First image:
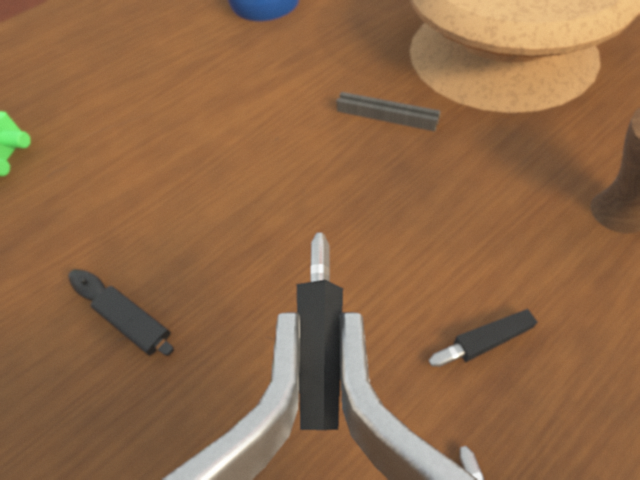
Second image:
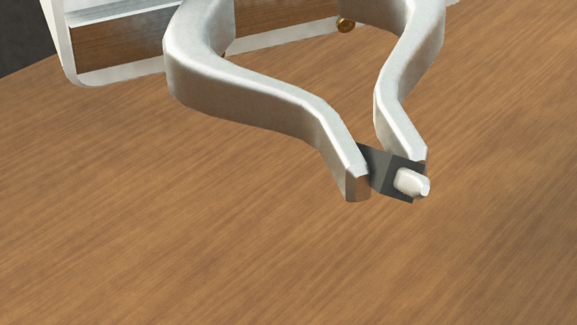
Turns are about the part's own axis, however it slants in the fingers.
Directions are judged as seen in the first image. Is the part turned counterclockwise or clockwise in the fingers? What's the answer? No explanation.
Counterclockwise
